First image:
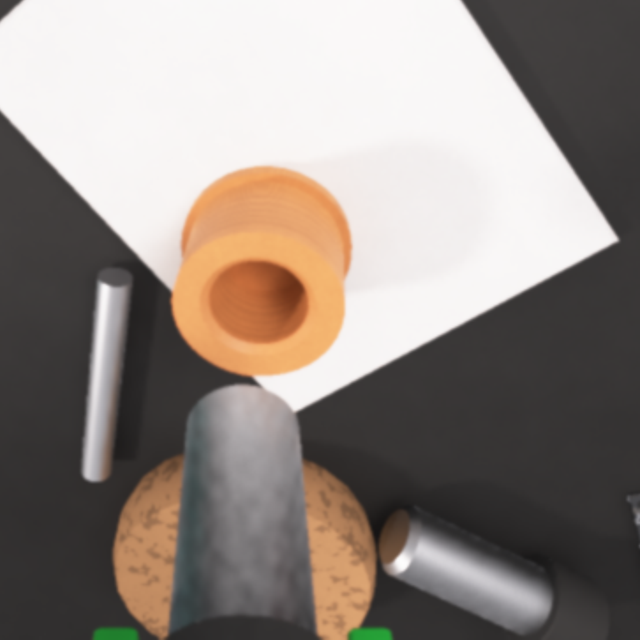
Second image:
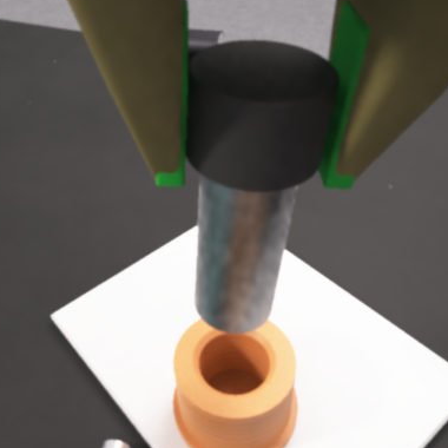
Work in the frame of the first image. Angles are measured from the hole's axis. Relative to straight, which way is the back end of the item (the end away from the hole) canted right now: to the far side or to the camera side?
Camera side
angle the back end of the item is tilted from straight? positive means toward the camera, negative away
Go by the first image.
+2°
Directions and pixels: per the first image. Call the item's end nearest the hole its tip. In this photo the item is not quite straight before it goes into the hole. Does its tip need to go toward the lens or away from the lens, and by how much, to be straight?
Toward the lens, 2°
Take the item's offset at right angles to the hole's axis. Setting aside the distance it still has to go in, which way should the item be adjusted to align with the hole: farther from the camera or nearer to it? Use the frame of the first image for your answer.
Nearer
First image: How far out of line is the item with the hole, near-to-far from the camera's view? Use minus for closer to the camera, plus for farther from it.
+3.7 mm
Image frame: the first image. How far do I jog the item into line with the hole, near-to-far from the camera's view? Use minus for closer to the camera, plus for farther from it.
-3.7 mm
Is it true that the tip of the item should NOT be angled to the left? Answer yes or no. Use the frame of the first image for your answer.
yes
